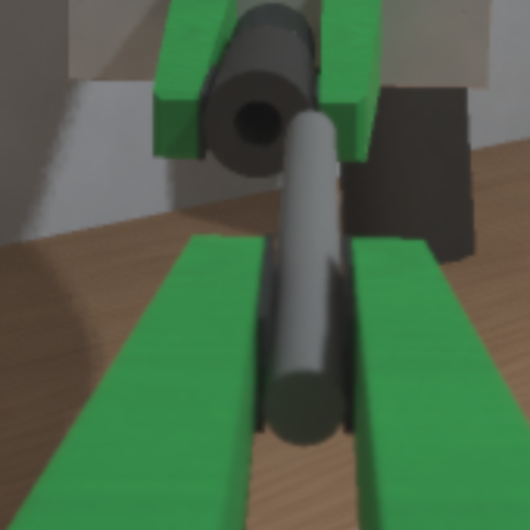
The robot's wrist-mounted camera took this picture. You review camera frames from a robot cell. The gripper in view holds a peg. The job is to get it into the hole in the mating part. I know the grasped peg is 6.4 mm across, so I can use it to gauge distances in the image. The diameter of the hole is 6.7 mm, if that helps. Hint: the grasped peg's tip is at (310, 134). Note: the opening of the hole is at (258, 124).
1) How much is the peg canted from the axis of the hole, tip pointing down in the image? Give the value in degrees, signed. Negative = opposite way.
-2

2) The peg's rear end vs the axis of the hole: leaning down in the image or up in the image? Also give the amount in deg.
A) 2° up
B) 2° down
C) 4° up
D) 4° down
B

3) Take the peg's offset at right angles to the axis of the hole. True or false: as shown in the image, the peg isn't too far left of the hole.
True

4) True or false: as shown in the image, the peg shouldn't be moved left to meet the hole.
False

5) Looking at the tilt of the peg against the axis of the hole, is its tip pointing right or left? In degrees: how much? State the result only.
0°

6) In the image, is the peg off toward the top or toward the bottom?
Top

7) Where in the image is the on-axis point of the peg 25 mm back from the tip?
(309, 197)

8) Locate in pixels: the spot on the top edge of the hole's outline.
(258, 100)

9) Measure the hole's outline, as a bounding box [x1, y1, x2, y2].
[234, 100, 282, 147]

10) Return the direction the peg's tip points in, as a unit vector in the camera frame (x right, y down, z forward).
[-0.01, -0.15, 0.99]

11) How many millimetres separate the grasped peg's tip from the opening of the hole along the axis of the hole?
Hard to tell from nearly end-on: roughly 4 to 24 mm. A side view would help.

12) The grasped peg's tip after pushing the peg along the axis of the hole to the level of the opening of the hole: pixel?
(311, 112)

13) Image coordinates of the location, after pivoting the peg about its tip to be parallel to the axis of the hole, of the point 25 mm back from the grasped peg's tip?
(309, 189)

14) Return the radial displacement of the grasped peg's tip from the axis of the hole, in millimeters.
7.6
